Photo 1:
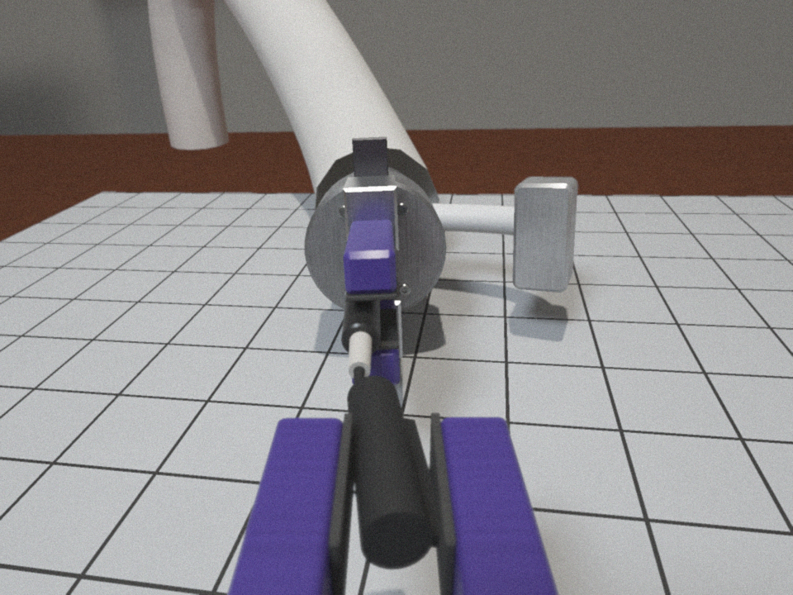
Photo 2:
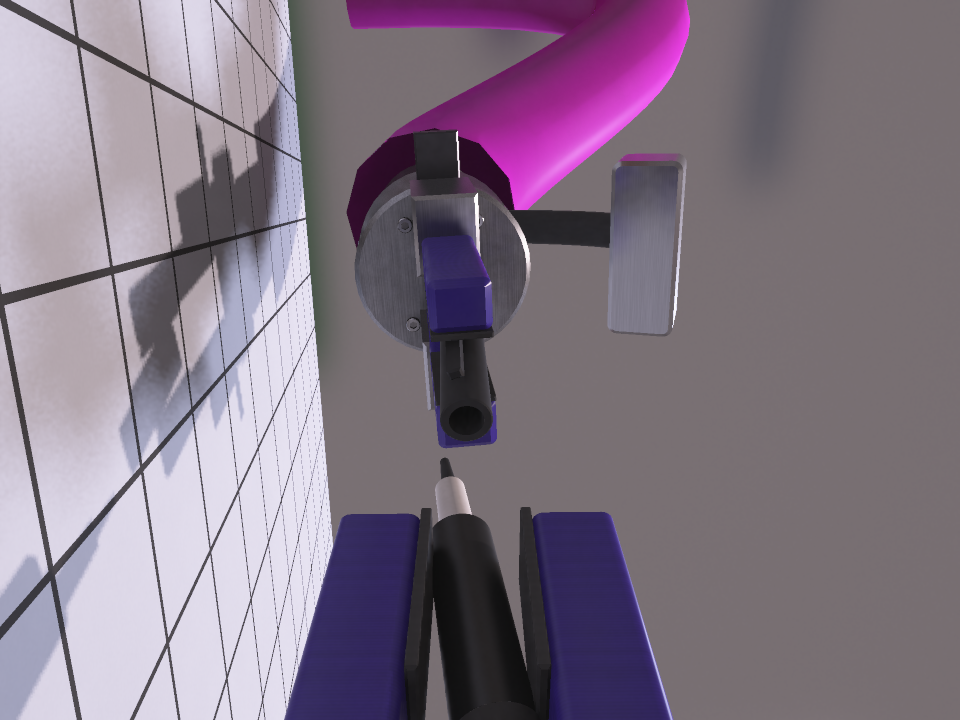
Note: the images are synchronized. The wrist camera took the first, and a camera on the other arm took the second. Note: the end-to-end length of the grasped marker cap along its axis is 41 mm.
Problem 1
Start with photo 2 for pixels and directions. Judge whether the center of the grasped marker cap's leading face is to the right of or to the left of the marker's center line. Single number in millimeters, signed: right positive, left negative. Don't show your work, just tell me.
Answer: 6
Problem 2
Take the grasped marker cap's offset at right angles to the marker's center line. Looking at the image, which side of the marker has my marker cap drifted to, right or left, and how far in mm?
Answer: Right, 6 mm
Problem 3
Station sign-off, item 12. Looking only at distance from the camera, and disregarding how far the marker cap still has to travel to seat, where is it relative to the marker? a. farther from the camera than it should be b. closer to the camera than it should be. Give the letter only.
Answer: b
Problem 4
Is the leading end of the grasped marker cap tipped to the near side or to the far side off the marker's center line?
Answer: far side
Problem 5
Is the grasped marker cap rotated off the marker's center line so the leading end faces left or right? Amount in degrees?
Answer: 7° left
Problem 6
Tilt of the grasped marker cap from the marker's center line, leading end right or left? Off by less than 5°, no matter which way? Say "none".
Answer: left
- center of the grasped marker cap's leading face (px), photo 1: [372, 397]
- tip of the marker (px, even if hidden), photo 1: [358, 393]
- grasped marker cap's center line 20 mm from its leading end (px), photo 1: [382, 454]
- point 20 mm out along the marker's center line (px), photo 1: [355, 453]
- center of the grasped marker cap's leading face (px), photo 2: [466, 420]
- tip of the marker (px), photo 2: [444, 461]
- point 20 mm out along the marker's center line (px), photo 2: [435, 413]
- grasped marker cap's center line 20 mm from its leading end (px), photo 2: [463, 370]
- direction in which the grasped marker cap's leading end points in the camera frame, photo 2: [0.04, 0.50, -0.87]
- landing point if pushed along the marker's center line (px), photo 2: [472, 443]
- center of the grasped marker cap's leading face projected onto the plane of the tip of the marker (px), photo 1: [372, 373]
